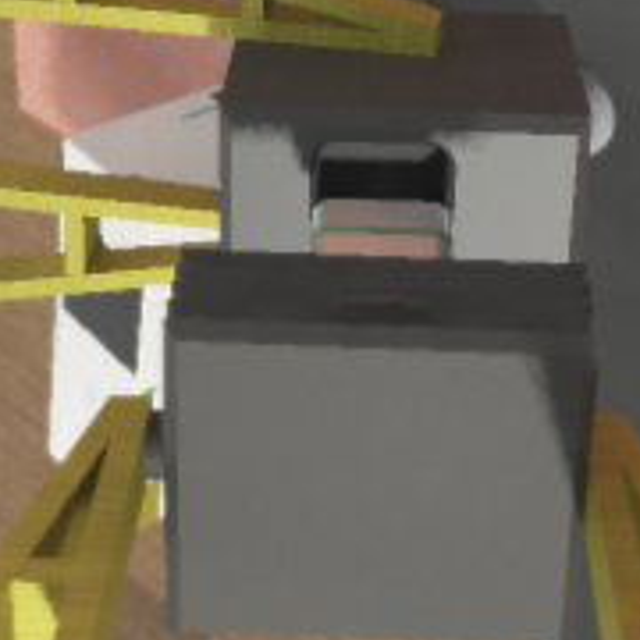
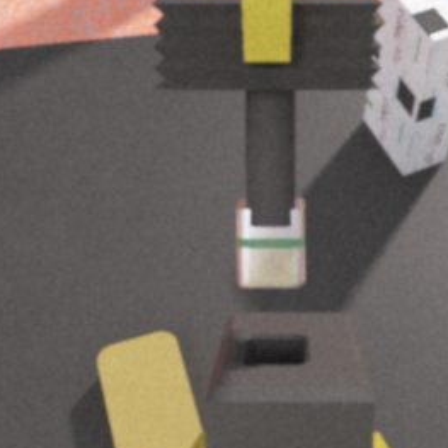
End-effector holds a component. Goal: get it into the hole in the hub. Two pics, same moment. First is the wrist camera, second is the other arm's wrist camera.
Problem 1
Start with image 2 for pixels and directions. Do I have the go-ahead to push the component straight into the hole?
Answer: Yes. It's lined up and straight, so slide it straight in.
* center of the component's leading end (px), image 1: [380, 242]
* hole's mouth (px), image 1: [382, 190]
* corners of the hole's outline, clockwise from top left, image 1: [316, 143], [451, 148], [446, 236], [314, 231]
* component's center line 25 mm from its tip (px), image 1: [378, 351]
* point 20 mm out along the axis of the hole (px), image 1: [380, 264]
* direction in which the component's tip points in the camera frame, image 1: [0.03, -0.34, 0.94]
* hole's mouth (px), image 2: [272, 348]
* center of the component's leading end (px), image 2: [271, 277]
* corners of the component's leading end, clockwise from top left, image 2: [243, 268], [301, 268], [303, 288], [238, 288]
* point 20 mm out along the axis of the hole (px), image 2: [271, 250]
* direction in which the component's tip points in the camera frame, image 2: [0.00, 0.98, 0.19]
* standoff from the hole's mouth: 14 mm
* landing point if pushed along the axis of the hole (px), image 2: [272, 348]
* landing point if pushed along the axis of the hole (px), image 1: [382, 190]
